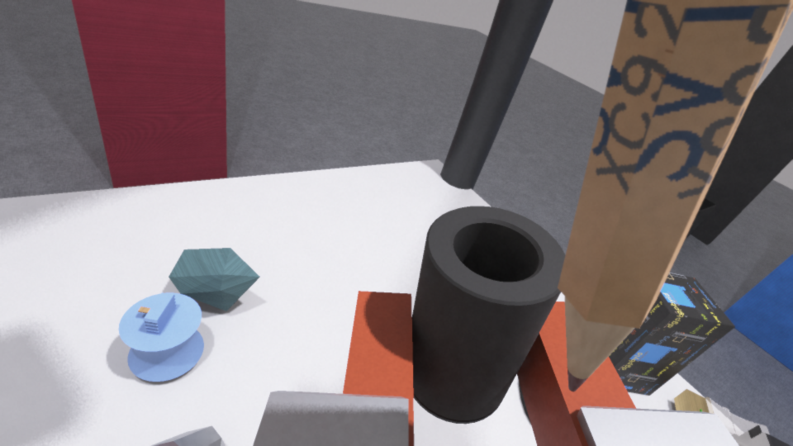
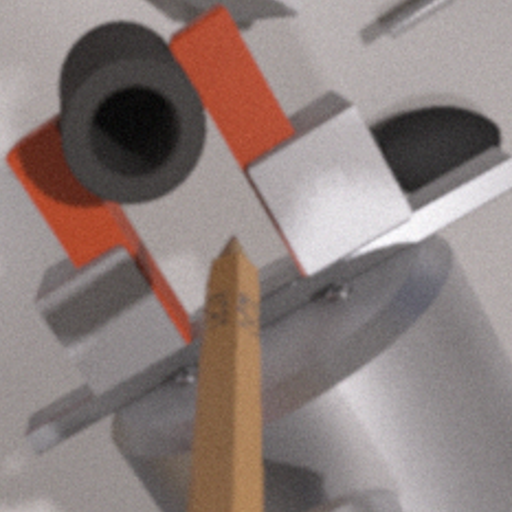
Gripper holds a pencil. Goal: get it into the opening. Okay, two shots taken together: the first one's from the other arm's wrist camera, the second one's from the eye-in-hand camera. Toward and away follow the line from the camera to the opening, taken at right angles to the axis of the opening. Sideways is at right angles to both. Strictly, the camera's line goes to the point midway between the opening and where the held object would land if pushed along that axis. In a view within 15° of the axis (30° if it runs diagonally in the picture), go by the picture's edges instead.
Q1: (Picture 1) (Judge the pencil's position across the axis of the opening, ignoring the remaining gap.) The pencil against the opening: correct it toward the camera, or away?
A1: away
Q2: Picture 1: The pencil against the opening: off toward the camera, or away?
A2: toward the camera
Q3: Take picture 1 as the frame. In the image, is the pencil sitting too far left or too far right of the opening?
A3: Right
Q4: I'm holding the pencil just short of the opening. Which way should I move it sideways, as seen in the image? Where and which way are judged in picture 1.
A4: Left.
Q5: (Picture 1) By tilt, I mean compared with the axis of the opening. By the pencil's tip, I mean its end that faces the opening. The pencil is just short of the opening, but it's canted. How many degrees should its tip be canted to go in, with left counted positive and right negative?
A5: +9°
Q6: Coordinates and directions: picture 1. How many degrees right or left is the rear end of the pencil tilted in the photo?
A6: 9° left.
